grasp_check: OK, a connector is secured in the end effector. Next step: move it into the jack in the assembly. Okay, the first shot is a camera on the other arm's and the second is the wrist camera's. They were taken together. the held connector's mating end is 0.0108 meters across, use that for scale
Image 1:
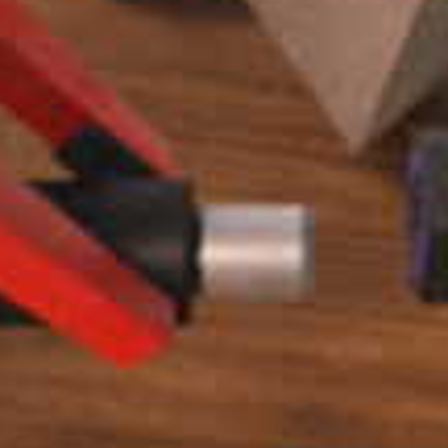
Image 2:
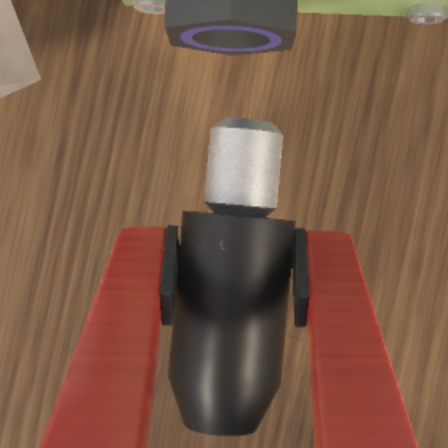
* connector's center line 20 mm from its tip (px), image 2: (235, 256)
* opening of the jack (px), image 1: (416, 215)
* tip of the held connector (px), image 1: (316, 254)
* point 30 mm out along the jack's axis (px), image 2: (226, 247)
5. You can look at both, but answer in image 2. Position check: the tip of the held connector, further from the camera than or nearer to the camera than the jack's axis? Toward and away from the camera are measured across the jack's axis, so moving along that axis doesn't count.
further
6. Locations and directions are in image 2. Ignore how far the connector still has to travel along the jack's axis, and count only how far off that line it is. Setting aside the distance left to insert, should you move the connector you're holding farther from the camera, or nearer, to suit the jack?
Nearer
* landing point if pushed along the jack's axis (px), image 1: (416, 254)
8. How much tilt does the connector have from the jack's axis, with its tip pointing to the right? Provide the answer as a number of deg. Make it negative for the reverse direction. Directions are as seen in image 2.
4
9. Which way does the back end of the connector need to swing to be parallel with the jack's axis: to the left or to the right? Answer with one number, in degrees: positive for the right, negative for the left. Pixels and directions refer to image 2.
4
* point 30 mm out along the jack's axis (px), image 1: (148, 215)
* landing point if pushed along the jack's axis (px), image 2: (249, 45)
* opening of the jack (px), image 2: (231, 39)
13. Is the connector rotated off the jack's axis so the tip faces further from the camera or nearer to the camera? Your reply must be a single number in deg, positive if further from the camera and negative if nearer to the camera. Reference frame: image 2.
-3
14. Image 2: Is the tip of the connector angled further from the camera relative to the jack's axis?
no
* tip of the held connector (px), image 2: (248, 121)
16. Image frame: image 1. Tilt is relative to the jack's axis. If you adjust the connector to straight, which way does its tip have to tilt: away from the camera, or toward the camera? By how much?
Away from the camera, 5 degrees
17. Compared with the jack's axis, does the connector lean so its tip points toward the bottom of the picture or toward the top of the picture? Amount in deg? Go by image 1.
0 degrees
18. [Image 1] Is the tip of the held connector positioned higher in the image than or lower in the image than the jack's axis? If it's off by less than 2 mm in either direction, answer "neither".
lower
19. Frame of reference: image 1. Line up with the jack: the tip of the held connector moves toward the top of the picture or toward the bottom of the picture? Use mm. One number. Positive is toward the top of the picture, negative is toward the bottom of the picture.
4
